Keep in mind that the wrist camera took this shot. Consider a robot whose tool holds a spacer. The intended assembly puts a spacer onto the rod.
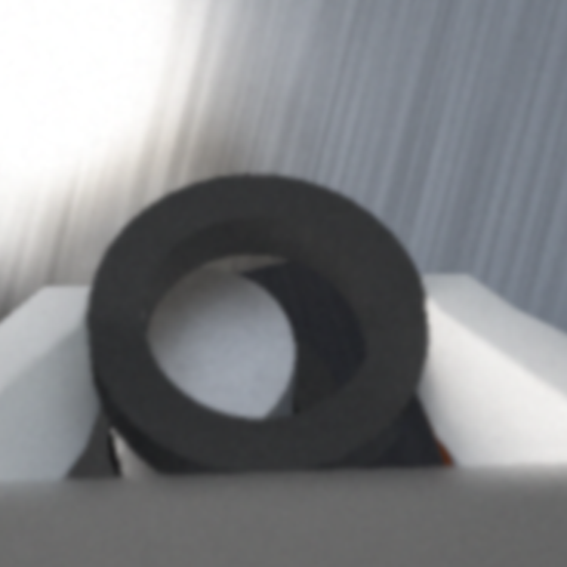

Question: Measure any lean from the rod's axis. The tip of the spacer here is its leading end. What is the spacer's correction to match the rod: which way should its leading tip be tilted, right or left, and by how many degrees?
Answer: Right, 4 degrees

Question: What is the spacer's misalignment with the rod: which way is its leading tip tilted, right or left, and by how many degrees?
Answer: Left, 4 degrees

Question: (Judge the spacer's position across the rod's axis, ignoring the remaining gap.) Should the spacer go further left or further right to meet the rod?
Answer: left

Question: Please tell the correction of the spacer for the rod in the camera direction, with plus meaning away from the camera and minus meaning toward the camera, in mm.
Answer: +1 mm

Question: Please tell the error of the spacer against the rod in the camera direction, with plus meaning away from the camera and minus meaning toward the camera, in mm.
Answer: -1 mm
